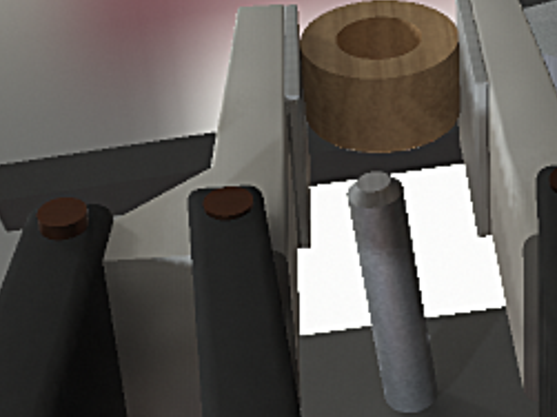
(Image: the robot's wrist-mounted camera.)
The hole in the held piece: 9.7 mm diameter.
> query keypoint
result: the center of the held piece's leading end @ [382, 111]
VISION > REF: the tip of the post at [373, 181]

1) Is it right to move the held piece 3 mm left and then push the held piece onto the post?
No. Swing the held piece's tail end 6° left, pivoting on its leading end. Then make that move, and push it straight on.
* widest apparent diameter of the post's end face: 34 px
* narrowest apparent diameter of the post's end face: 19 px
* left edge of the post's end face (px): [356, 184]
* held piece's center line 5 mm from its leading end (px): [380, 74]
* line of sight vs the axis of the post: 56°
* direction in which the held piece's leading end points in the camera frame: [0.07, 0.88, 0.47]
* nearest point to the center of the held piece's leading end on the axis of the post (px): [360, 110]
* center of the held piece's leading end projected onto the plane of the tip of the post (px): [395, 182]
